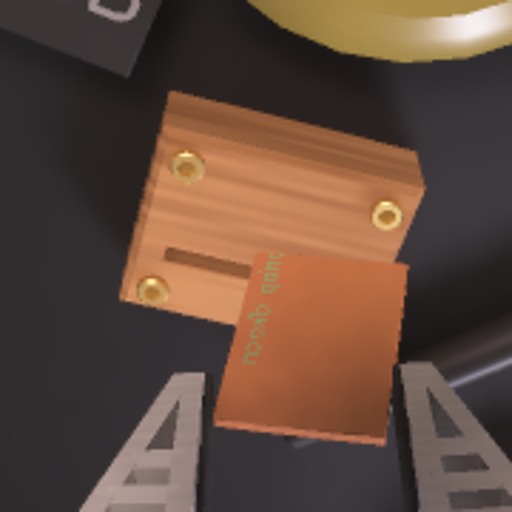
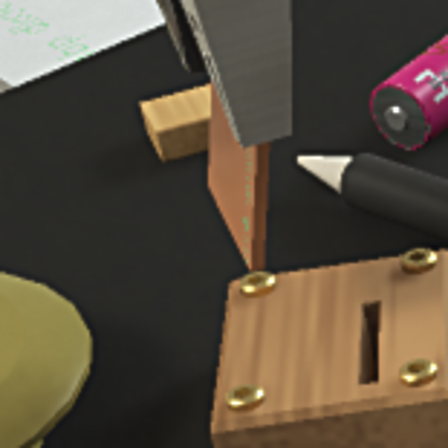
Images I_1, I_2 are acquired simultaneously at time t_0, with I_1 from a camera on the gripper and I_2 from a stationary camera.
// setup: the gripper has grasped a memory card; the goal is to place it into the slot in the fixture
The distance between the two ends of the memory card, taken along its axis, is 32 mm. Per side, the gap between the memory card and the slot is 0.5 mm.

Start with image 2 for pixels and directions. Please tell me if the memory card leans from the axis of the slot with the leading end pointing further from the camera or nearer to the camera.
further
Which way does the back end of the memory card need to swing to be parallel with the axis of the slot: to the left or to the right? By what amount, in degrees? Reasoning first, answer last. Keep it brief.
Leading end at (235, 228)
10 mm back along its center line: (237, 176)
If it were straight, that would be at (221, 173)
The difference has a component of 15.0 px to the right
At about 6.42 px/mm, that's 15.0 / 6.42 = 2.3 mm
Its back end leans asin(2.3 / 10) = 13° that way, so its leading end points to the left
So: 13° left
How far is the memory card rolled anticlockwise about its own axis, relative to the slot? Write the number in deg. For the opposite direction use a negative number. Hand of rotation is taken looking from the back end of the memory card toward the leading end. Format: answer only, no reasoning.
19
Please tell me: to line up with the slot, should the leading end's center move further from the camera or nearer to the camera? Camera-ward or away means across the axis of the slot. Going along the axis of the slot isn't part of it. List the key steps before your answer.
Image 2: leading end at (235, 228), slot at (369, 341)
Image 1: leading end at (331, 261), slot at (232, 269)
Let g be the gap along the axis, d the offset away from image 2's camera, and s the offset to the right in image 2
s ≈ -16.4 mm
In image 2 it looks 22.3 mm out along the axis: 0.86 g + 0.51 d + 0.01 s = 22.3
In image 1 it looks 15.6 mm across the axis (right is positive): 1.0 d - 0.07 s = 15.6
Solving: g = 17.6 mm, d = 14.5 mm
So: nearer
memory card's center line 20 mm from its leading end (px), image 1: (311, 363)
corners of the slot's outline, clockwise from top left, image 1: (166, 247), (301, 278), (296, 290), (162, 260)
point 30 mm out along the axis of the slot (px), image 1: (226, 383)
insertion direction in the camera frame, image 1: [0.05, -0.54, 0.84]
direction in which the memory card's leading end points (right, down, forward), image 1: [0.23, -0.70, 0.68]
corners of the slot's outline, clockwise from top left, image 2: (361, 304), (379, 301), (377, 381), (358, 384)
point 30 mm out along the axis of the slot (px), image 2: (332, 178)
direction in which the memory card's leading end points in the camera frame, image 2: [-0.17, 0.75, 0.64]
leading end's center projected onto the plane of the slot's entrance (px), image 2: (259, 321)
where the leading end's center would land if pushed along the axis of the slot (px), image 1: (325, 200)
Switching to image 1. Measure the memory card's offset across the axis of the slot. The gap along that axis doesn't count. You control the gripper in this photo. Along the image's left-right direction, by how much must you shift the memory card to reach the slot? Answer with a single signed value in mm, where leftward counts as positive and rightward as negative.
+16.7 mm
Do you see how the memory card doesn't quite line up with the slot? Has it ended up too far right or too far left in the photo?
It's ended up too far right.
